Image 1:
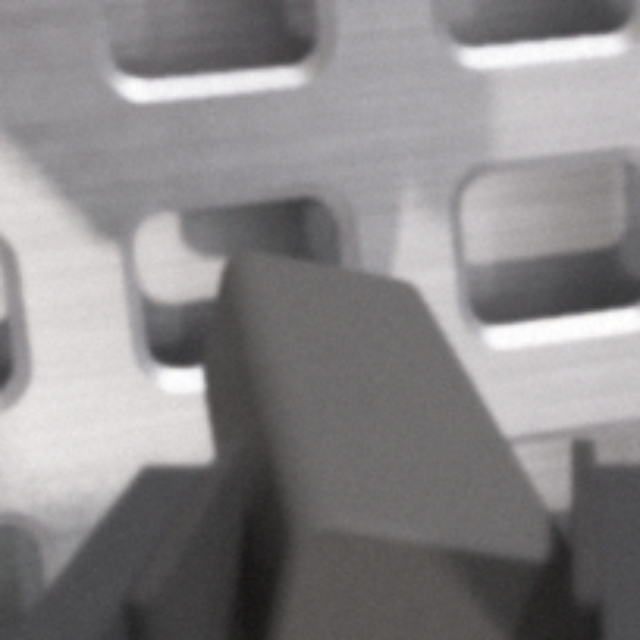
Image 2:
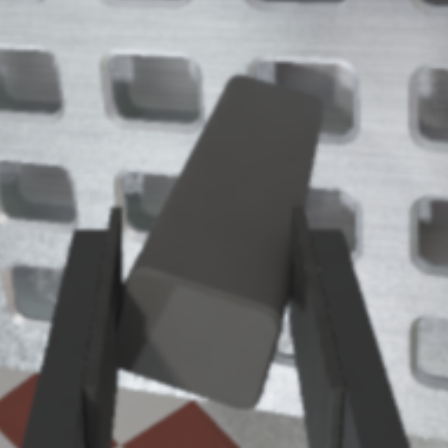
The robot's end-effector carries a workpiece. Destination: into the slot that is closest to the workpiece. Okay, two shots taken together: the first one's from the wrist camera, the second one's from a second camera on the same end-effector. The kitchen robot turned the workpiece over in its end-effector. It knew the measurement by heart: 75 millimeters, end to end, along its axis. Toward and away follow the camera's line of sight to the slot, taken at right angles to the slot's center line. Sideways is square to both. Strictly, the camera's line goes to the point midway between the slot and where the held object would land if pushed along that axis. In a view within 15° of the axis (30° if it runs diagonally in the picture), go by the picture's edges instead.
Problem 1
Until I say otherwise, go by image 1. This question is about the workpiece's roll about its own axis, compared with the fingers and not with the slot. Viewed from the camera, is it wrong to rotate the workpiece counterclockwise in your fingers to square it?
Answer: No
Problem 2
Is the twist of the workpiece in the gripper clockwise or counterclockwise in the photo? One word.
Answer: clockwise
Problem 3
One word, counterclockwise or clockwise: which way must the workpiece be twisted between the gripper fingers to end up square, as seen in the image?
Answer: counterclockwise
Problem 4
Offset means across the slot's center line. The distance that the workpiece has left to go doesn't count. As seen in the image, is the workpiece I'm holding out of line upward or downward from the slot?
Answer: downward
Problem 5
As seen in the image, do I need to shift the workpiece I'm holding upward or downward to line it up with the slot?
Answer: upward
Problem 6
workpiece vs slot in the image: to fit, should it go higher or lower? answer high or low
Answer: high
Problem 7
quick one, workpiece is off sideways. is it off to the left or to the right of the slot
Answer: to the right
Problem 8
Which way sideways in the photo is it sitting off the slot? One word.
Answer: right
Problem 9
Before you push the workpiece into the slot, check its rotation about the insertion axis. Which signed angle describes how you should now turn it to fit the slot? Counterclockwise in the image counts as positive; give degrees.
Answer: +17°
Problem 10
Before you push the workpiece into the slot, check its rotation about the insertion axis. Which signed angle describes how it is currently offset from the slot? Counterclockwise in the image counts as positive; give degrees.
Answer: -17°
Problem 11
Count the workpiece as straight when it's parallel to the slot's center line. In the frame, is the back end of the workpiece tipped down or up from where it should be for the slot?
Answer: down
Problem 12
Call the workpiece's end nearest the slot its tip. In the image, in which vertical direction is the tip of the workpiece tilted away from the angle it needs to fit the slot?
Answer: Up
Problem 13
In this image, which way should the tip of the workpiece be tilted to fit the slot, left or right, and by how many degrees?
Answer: Left, 7 degrees
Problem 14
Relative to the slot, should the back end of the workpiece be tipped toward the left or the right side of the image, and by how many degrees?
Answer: Toward the right side, 7 degrees
